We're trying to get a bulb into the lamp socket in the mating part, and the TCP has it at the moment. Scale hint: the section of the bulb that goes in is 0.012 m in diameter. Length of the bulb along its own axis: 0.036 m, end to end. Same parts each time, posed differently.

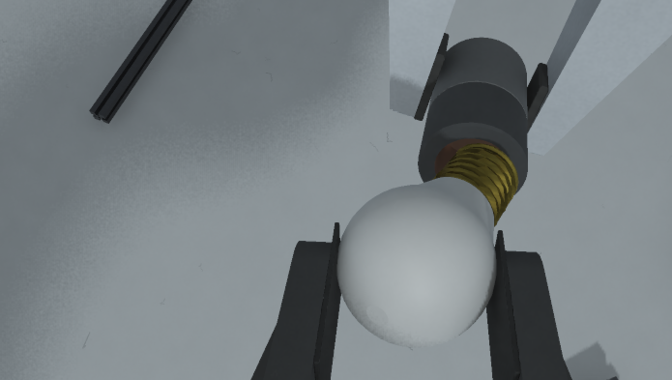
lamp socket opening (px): (471, 169)
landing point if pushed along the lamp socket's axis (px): (486, 164)

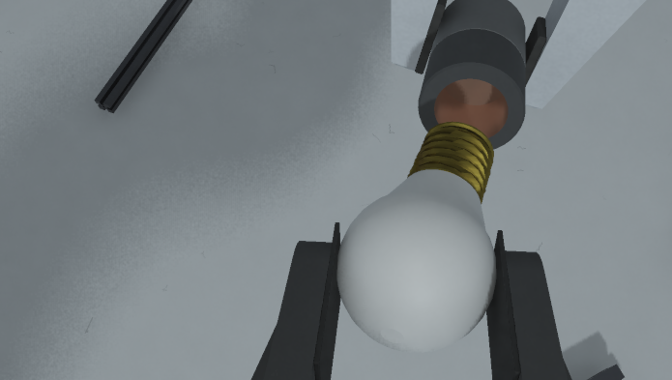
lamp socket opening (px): (470, 111)
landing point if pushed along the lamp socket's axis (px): (463, 117)

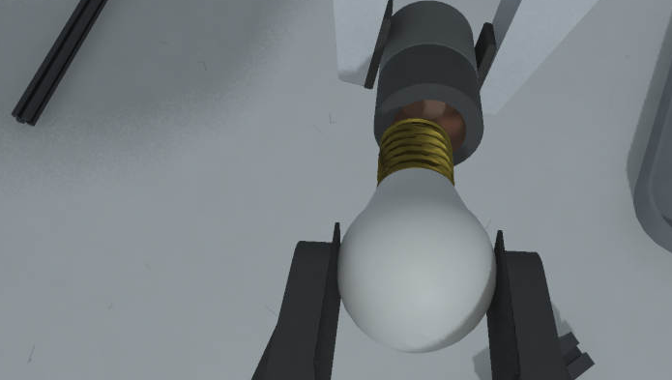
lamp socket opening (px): (428, 131)
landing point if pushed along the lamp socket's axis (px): (415, 130)

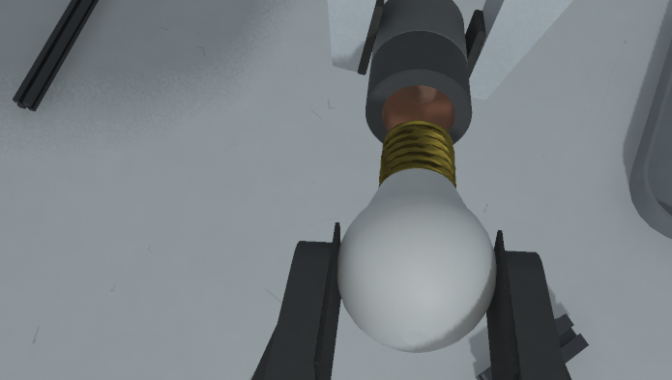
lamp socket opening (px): (418, 115)
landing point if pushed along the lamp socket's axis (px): (418, 117)

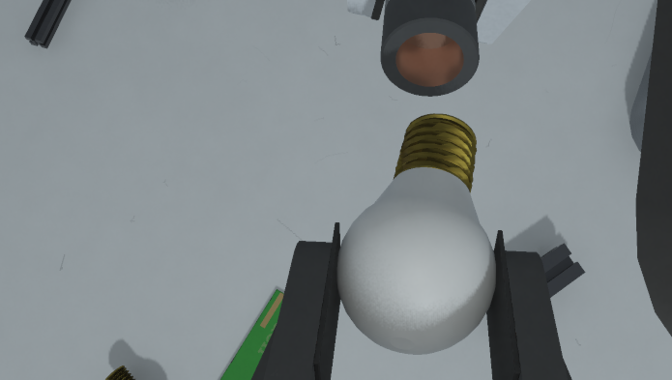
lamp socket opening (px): (429, 60)
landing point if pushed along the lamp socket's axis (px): (439, 54)

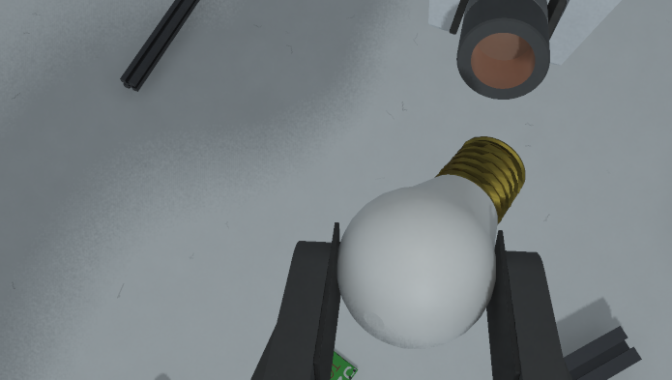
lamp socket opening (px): (502, 61)
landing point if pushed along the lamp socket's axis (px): (499, 67)

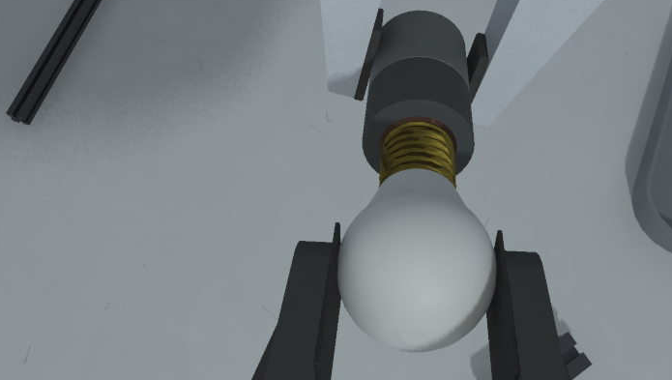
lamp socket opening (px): (418, 147)
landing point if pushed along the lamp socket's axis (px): (418, 147)

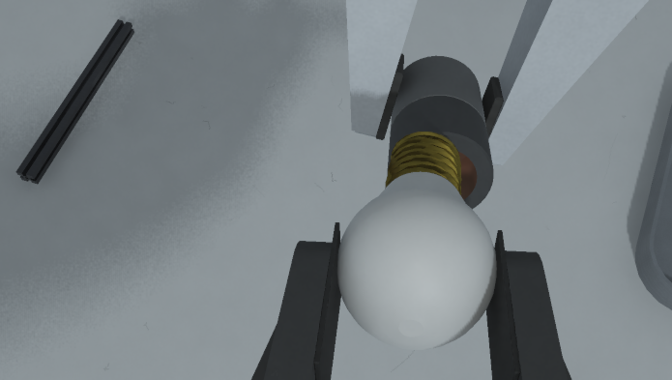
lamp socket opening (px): (440, 178)
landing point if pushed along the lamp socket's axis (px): (425, 153)
